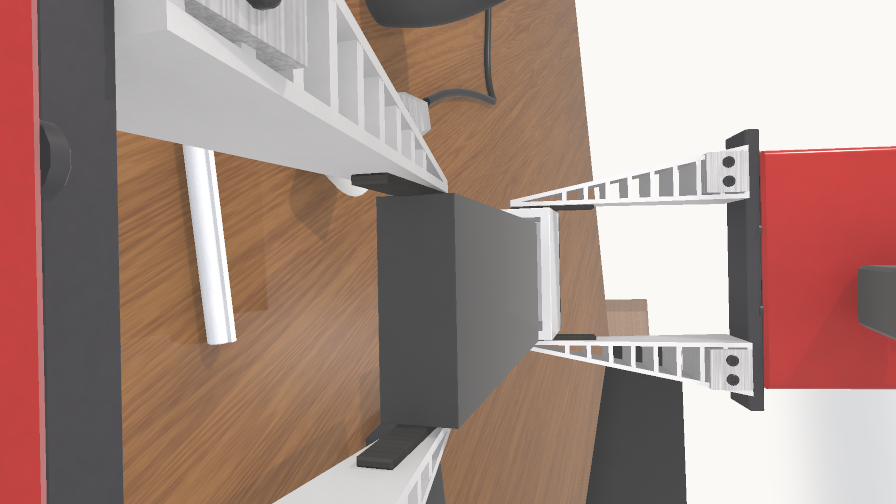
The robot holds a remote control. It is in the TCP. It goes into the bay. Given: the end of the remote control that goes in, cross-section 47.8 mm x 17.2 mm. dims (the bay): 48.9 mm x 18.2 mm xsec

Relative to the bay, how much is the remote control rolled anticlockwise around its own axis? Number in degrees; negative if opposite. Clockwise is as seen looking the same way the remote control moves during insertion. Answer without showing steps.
0.0

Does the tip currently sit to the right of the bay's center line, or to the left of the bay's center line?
right

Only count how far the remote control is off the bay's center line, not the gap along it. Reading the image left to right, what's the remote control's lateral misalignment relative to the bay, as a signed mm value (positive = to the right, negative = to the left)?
+0.7 mm

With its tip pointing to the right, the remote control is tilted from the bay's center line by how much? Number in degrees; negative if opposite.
0.1

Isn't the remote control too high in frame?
No

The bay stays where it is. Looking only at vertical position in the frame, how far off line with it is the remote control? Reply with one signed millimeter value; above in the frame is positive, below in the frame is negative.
-2.7 mm

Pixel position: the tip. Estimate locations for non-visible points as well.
(516, 282)

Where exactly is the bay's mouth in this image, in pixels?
(520, 274)

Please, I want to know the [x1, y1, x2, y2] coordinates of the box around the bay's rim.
[498, 217, 542, 331]

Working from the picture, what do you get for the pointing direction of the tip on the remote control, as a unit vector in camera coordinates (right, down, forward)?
[0.29, -0.01, 0.96]

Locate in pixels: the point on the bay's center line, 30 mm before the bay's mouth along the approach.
(507, 276)

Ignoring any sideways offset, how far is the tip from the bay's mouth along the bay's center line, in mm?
Hard to tell when looking along the axis: probably 7 to 33 mm. A look from the side would help.

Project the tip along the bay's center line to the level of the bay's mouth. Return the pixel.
(521, 280)

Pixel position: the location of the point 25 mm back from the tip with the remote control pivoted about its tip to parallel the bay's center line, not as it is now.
(505, 285)

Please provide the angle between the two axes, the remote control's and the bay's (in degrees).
0.1

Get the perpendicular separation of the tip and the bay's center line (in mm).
2.8
